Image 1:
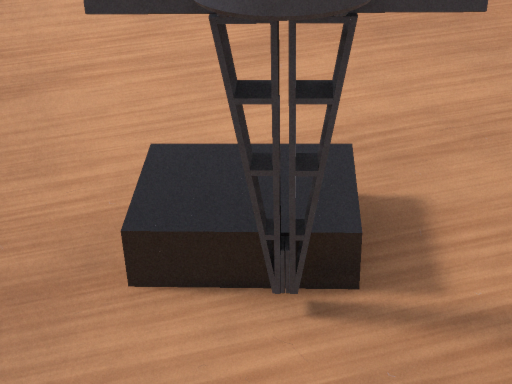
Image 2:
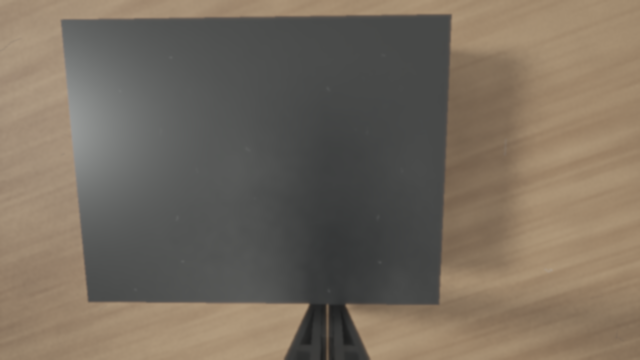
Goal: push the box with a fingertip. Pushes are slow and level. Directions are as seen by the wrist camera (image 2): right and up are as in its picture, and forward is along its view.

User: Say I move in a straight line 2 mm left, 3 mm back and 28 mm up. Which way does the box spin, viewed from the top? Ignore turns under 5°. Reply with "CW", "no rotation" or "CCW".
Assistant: CCW

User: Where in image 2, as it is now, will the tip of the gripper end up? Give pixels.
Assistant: [322, 229]

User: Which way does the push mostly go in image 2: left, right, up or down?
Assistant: up

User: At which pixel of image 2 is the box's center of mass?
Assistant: [267, 164]

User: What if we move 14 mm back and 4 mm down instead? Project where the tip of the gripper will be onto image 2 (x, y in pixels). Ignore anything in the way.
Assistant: [328, 344]

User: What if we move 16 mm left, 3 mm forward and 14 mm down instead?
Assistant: [279, 347]
